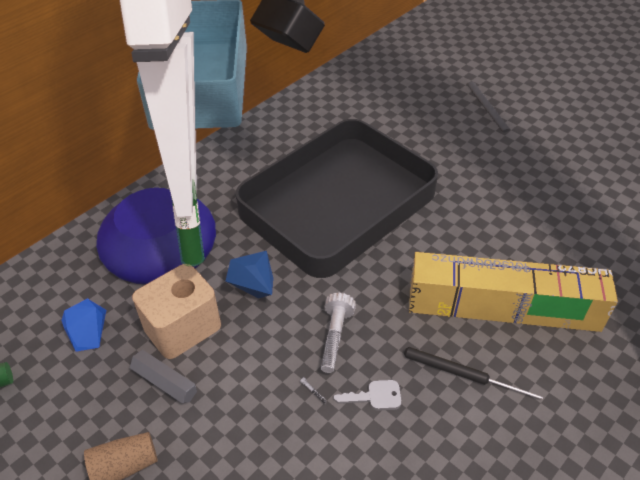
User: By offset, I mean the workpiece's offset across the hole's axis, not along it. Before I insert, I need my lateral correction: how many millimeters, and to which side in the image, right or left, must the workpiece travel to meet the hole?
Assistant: 11.7 mm, left
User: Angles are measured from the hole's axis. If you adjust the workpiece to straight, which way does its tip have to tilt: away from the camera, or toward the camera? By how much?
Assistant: Away from the camera, 18 degrees
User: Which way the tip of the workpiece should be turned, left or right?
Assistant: It should be turned to the right.
